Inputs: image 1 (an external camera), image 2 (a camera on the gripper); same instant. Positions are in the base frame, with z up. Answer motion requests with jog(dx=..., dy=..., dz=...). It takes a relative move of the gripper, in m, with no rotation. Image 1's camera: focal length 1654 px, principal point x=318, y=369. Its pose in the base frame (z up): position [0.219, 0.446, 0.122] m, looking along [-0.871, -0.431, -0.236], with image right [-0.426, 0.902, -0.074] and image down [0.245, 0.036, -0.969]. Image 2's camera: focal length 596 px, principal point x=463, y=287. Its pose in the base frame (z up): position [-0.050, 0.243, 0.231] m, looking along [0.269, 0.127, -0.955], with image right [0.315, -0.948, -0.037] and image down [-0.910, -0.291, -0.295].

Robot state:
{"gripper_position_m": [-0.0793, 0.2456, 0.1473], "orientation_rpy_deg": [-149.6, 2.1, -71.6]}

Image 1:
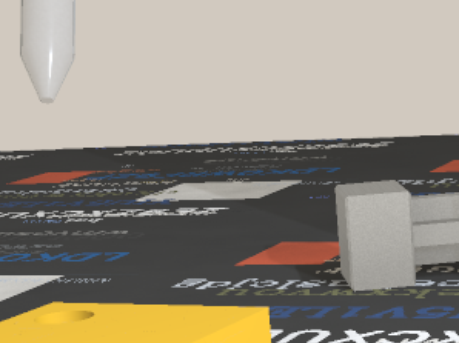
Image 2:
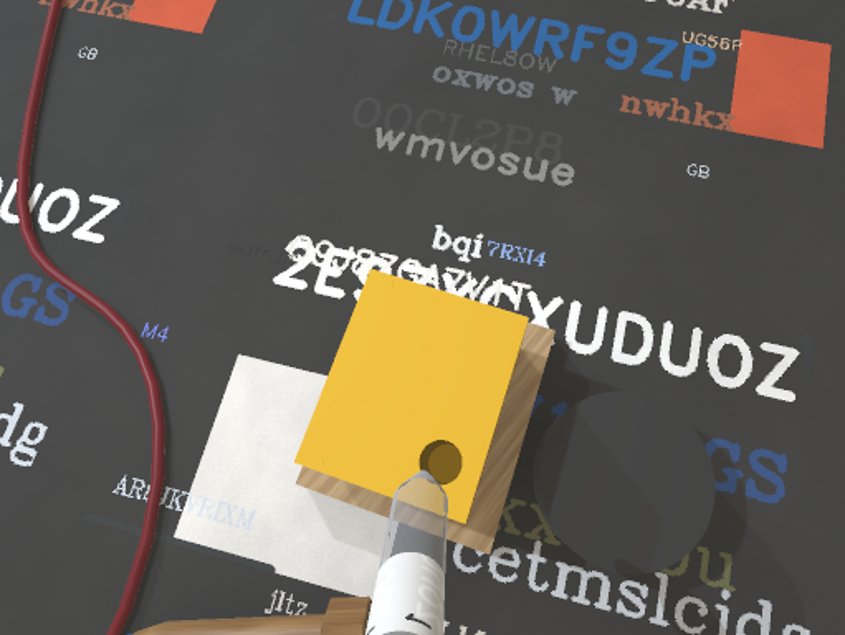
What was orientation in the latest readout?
[-149.6, 2.1, -71.6]
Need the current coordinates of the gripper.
[-0.0793, 0.2456, 0.1473]
